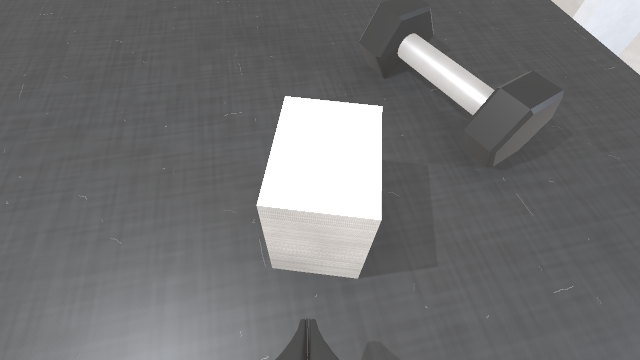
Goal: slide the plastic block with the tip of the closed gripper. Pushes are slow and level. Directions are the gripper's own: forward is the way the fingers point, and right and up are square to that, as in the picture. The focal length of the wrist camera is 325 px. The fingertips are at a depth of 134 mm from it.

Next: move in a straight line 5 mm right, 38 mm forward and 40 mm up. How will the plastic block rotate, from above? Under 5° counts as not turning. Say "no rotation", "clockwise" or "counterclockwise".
no rotation

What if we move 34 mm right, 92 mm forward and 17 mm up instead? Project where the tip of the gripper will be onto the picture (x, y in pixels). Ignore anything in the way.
(359, 229)

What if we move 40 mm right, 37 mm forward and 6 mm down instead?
(383, 303)

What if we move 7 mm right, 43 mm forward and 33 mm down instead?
(321, 342)
